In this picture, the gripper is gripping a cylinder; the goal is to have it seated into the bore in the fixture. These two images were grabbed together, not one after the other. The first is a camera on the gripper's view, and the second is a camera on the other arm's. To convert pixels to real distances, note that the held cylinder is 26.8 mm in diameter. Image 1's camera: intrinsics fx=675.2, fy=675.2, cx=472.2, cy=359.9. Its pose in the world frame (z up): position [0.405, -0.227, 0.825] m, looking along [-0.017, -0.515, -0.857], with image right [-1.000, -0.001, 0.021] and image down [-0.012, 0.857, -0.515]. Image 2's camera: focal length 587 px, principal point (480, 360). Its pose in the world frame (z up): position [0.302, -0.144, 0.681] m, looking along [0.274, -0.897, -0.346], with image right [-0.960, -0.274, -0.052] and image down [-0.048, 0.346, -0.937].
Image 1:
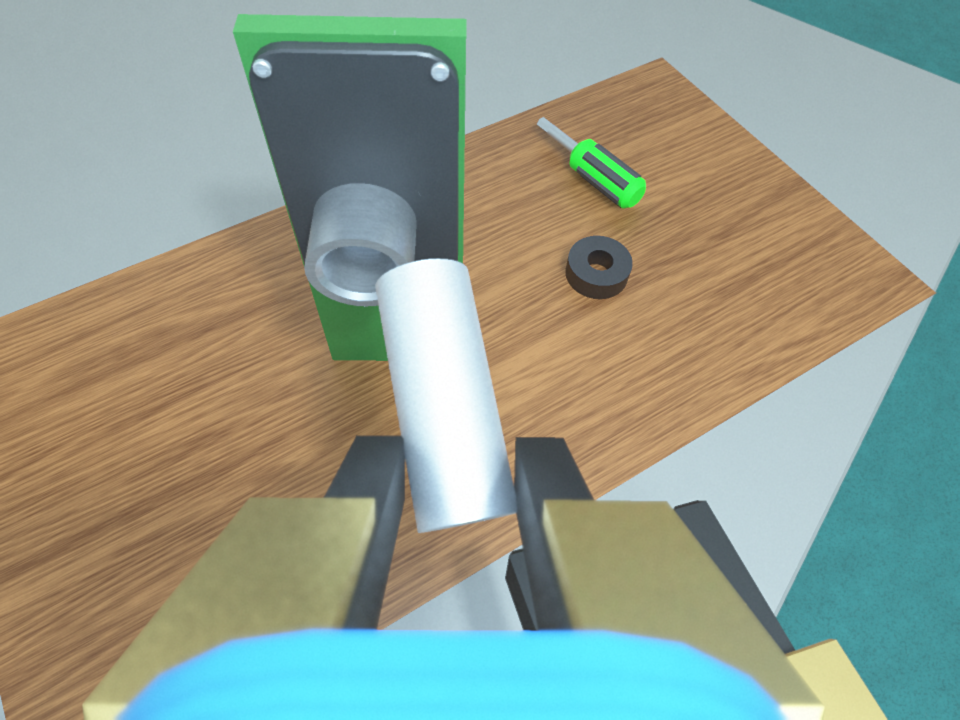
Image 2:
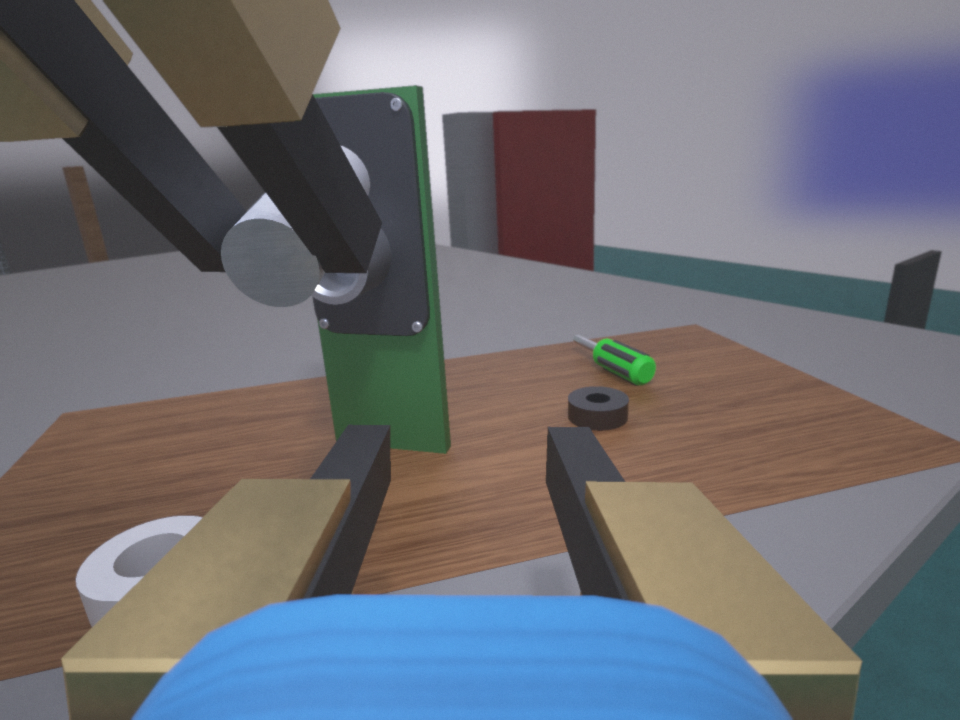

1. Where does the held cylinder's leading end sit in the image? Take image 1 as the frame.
(422, 279)
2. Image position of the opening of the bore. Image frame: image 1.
(359, 274)
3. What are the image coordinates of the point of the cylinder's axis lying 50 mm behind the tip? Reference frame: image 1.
(455, 451)
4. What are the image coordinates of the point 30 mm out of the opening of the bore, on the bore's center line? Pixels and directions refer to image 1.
(351, 346)
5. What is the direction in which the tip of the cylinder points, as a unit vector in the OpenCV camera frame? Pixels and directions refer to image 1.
[-0.20, -0.95, 0.26]
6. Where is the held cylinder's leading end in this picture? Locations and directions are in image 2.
(333, 180)
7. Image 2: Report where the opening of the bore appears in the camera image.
(328, 263)
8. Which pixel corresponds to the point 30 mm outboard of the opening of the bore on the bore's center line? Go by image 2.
(291, 277)
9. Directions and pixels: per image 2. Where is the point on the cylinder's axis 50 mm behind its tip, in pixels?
(291, 236)
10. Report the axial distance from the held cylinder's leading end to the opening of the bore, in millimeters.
30.3 mm
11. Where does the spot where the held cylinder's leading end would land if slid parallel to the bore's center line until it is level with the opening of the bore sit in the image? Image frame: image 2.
(370, 175)
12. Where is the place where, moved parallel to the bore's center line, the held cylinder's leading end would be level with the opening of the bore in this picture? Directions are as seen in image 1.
(426, 201)
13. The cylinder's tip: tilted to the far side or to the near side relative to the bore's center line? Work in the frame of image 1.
near side
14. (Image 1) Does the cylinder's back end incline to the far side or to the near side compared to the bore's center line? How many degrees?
far side, 14 degrees
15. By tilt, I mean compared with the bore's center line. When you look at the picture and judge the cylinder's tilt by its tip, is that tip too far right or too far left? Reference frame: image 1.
The tip is too far left.
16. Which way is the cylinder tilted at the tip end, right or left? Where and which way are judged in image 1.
Left
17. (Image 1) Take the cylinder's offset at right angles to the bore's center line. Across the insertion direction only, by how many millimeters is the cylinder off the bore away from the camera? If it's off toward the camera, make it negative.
-39.8 mm
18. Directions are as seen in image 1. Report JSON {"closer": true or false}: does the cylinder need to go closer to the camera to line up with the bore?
{"closer": false}
